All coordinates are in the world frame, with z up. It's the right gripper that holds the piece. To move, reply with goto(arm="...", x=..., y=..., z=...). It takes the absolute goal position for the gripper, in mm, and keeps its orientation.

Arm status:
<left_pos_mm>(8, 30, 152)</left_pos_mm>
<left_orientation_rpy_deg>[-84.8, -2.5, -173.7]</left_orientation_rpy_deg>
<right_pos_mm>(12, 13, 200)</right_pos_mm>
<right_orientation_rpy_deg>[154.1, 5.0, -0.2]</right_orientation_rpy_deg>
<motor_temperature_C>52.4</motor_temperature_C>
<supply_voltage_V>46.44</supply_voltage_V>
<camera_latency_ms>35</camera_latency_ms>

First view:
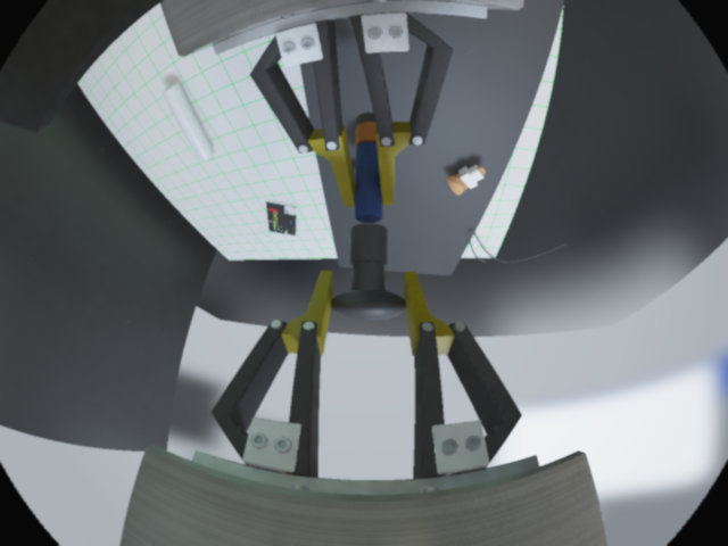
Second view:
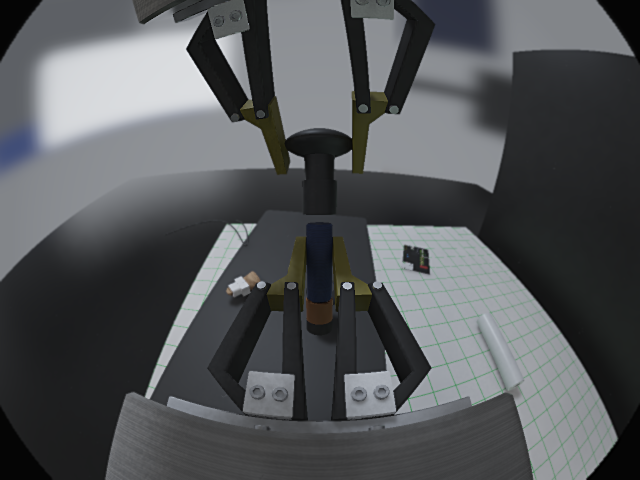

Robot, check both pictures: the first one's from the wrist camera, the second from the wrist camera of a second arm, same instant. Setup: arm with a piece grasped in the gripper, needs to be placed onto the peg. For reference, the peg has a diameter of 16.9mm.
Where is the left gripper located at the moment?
(8, 30, 152)
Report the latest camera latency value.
35 ms
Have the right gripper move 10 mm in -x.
goto(arm="right", x=2, y=13, z=200)
